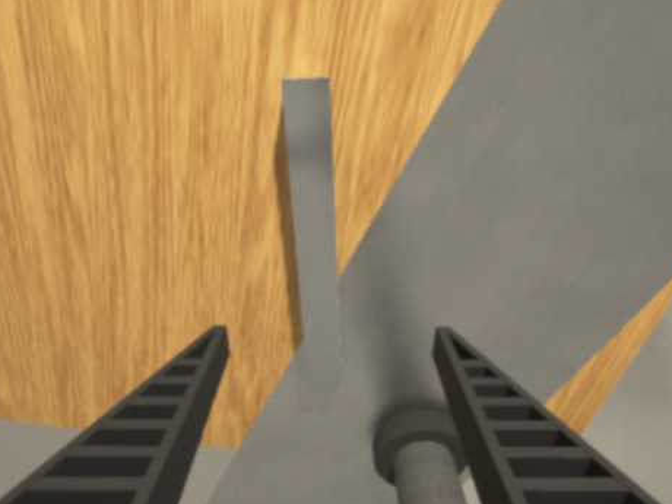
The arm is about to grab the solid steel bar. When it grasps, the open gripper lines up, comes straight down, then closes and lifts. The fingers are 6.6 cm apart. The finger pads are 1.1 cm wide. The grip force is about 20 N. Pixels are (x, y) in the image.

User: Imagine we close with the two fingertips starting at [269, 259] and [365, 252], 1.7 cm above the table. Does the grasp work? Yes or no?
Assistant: Yes
